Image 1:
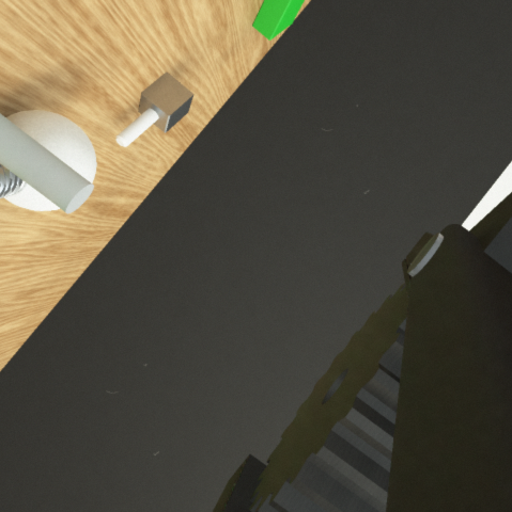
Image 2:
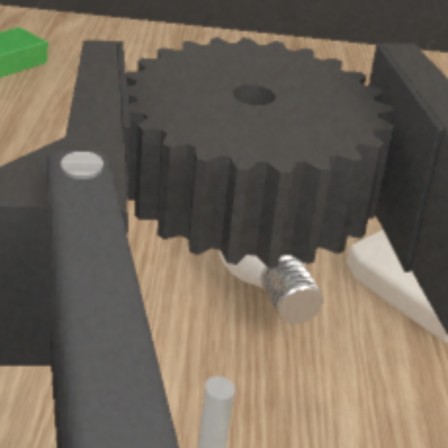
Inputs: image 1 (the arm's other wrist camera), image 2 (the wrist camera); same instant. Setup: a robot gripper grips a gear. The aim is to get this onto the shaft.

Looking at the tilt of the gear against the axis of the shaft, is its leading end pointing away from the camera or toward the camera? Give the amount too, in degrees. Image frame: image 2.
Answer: 3 deg away

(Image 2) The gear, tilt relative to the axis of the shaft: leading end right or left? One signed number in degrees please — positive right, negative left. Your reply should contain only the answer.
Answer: 1

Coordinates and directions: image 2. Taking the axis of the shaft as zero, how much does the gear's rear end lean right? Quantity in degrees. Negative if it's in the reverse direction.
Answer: -1
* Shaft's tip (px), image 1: [80, 198]
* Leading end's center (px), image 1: [335, 386]
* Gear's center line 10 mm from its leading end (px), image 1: [390, 427]
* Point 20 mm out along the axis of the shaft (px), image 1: [201, 290]
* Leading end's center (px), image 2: [244, 180]
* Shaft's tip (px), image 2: [220, 387]
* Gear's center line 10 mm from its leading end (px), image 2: [250, 125]
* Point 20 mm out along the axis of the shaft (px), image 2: [232, 297]
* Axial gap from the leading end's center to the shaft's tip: 42.9 mm
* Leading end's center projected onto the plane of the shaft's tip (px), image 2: [215, 388]
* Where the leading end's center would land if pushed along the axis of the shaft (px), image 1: [82, 194]
